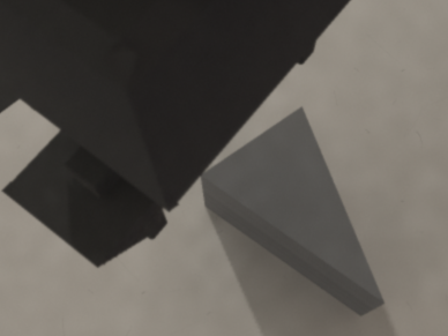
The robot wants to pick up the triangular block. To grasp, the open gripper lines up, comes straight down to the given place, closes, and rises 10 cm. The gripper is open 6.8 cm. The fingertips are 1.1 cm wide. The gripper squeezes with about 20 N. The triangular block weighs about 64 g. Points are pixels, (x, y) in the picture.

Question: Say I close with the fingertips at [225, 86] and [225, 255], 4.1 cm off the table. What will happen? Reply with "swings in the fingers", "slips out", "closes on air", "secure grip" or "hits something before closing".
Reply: closes on air
